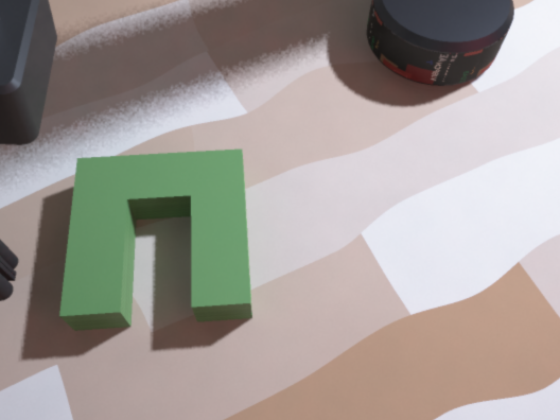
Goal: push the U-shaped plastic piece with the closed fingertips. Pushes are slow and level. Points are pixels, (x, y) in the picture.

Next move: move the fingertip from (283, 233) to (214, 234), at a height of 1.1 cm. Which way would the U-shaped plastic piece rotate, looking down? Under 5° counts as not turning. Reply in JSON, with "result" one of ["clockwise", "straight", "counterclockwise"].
{"result": "straight"}
